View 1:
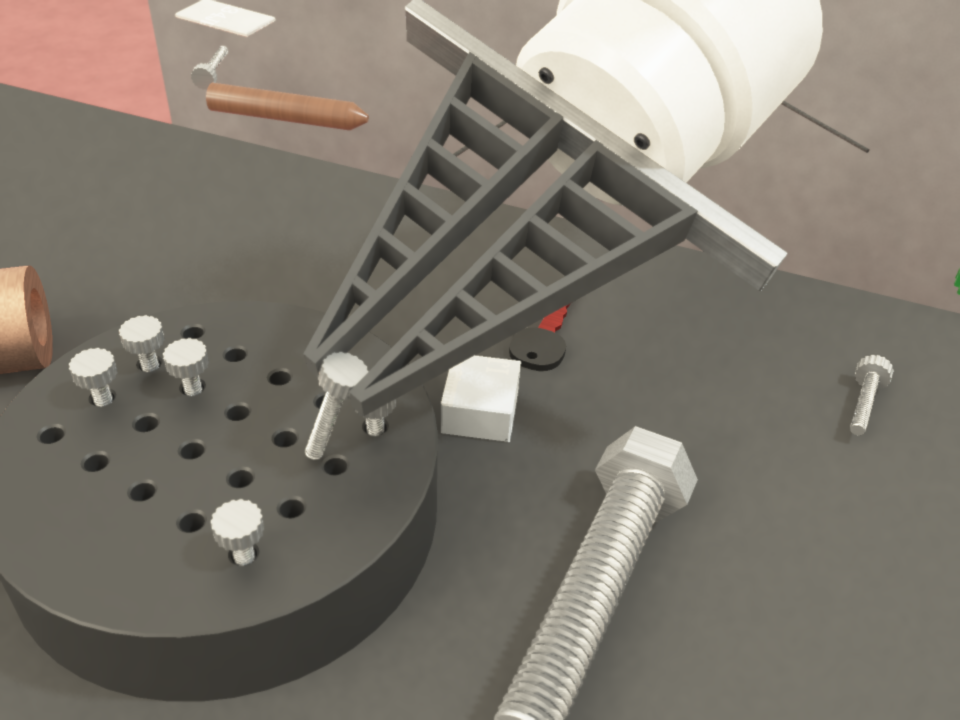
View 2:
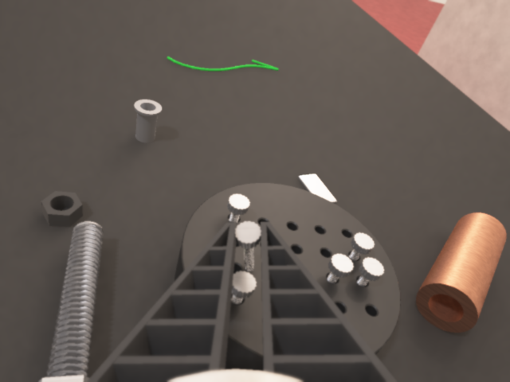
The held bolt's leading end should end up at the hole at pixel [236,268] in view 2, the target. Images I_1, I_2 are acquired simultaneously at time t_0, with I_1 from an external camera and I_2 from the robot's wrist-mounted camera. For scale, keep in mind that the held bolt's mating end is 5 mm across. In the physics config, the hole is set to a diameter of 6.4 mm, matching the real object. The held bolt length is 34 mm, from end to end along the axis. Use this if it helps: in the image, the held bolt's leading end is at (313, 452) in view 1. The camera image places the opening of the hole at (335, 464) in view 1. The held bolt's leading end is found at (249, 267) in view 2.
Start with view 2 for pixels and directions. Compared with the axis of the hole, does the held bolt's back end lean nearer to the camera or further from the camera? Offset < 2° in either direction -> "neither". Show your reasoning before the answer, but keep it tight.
Tip at (249, 267)
30 mm back along its center line: (248, 236)
If it were straight, that would be at (265, 229)
The difference has a component of 11.0 px nearer to the camera
At about 1.52 px/mm, that's 11.0 / 1.52 = 7.2 mm
Its back end leans asin(7.2 / 30) = 14° that way, so its tip points further from the camera
So: nearer

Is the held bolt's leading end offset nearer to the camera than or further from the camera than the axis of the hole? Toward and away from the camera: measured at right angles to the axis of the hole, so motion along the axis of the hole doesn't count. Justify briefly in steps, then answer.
View 2: tip at (249, 267), hole at (236, 268)
View 1: tip at (313, 452), hole at (335, 464)
Let g be the gap along the axis, d the offset away from view 2's camera, and s the offset to the right in view 2
s ≈ 6.5 mm
In view 2 it looks 2.6 mm out along the axis: 0.64 g + 0.77 d - 0.02 s = 2.6
In view 1 it looks 3.9 mm out along the axis: 0.67 g - 0.34 d + 0.66 s = 3.9
Solving: g = 0.9 mm, d = 2.8 mm
So: further

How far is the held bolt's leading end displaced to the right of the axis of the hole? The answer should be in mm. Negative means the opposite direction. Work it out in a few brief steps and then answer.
Tip at (249, 267), hole at (236, 268)
Gap along the axis ≈ 0.9 mm
Pushed straight in, it lands at (249, 268)
Its miss has a component of 12.6 px to the right
Scale that way ≈ 1.93 px/mm
Offset = 12.6 / 1.93 = 6.5 mm
So: 6.5

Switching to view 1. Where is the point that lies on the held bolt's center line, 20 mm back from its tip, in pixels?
(331, 405)

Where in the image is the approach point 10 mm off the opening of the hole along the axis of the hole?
(332, 439)

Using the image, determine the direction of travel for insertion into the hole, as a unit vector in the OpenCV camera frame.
[-0.04, 0.74, 0.67]

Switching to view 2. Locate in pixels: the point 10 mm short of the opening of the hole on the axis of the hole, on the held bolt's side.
(240, 255)

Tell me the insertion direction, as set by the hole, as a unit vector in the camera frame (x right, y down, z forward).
[-0.25, 0.73, 0.63]

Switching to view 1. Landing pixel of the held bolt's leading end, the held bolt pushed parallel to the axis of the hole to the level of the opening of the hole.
(314, 455)
